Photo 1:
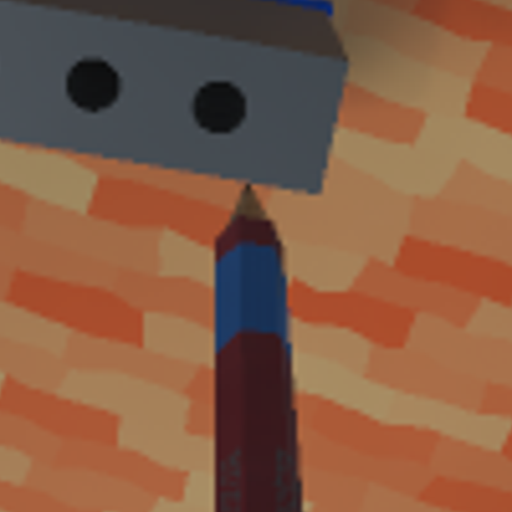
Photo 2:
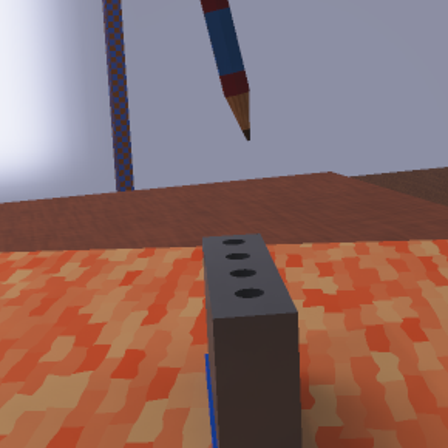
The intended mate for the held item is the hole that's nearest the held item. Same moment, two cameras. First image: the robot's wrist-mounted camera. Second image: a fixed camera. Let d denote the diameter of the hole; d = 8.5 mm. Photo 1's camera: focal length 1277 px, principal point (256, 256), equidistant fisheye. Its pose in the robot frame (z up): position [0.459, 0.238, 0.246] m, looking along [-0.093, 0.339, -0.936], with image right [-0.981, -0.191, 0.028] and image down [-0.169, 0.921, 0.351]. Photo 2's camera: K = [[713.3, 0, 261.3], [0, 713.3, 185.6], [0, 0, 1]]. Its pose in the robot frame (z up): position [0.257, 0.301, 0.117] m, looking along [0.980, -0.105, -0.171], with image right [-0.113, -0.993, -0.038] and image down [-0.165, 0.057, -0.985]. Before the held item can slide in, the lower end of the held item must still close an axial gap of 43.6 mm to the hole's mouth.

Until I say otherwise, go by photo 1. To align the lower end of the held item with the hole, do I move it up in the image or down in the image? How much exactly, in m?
Down, 0.0006 m
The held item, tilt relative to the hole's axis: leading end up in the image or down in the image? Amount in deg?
Up, 12 degrees
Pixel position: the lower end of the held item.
(248, 187)
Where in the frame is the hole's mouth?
(219, 107)
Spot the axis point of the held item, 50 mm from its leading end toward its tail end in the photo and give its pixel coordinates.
(257, 460)
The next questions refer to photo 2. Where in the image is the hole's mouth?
(249, 293)
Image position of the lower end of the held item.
(248, 140)
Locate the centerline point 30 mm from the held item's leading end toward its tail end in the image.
(221, 29)
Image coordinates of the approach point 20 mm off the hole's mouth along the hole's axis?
(246, 224)
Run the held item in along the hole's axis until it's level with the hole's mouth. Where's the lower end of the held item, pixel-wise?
(255, 296)
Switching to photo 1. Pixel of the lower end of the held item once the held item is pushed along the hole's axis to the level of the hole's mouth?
(241, 103)
